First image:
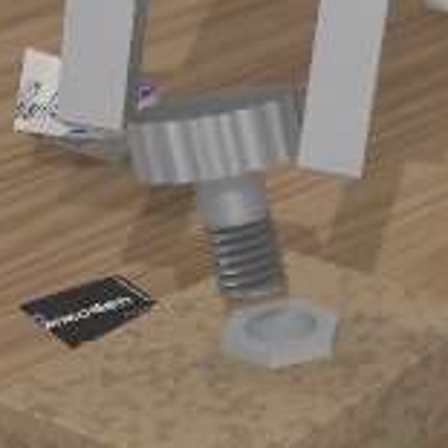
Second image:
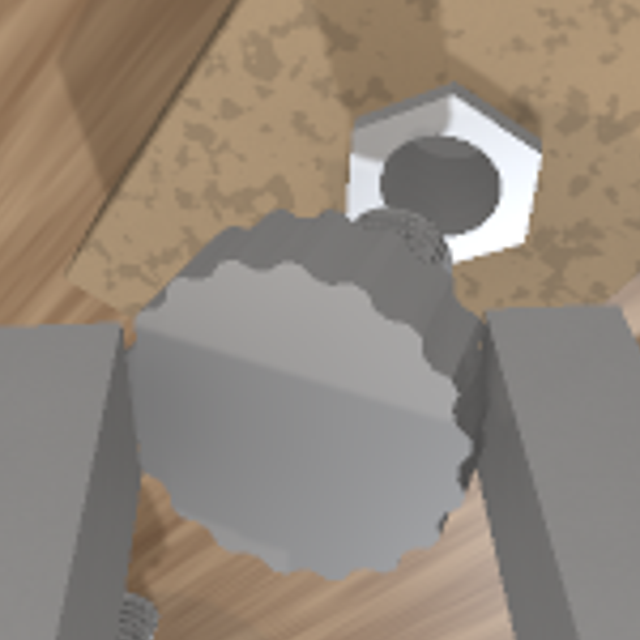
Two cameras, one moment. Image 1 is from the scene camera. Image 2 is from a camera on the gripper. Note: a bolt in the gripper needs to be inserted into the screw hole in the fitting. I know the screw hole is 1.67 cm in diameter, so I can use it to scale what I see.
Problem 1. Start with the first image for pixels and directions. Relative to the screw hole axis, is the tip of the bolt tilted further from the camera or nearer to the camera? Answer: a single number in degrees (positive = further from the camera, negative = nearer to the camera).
-13
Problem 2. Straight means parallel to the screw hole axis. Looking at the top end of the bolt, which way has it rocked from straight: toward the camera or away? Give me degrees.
Away from the camera, 13°
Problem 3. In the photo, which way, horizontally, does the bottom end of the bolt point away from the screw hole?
Right
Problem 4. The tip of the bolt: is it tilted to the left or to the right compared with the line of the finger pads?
Right
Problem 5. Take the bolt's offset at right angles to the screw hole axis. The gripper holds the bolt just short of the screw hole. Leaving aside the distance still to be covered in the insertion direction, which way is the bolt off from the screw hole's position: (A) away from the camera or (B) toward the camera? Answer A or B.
B
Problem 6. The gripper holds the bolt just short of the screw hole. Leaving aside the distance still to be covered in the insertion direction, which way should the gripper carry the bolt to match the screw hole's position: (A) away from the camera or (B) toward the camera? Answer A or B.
A
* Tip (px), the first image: (254, 289)
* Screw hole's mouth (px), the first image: (281, 325)
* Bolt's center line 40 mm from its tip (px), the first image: (212, 114)
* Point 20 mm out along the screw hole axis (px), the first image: (272, 247)
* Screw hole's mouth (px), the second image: (440, 187)
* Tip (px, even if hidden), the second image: (396, 259)
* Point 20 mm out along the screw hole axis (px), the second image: (424, 278)
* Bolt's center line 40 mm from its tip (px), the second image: (293, 417)
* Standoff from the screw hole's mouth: 11 mm
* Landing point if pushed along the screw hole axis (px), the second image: (406, 210)
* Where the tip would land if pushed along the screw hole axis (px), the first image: (259, 334)
